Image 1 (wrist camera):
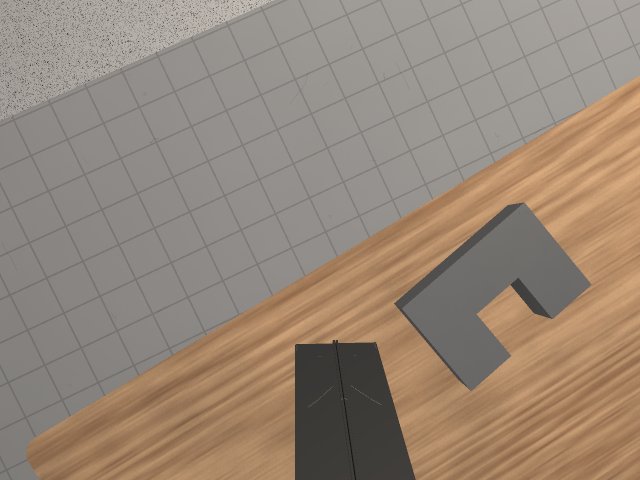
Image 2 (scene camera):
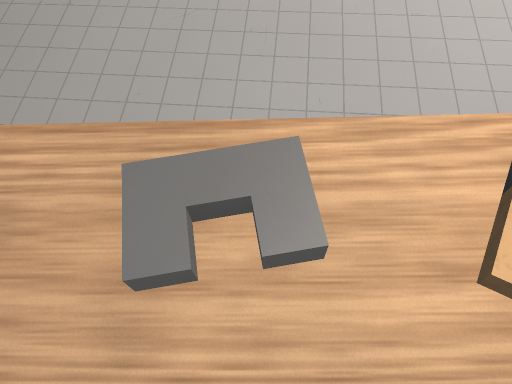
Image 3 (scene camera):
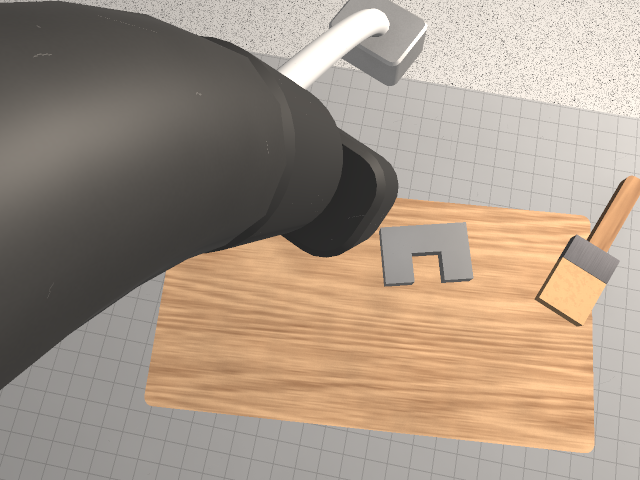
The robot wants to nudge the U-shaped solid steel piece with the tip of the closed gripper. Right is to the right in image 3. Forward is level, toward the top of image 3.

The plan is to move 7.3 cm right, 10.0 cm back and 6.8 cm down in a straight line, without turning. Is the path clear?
Yes
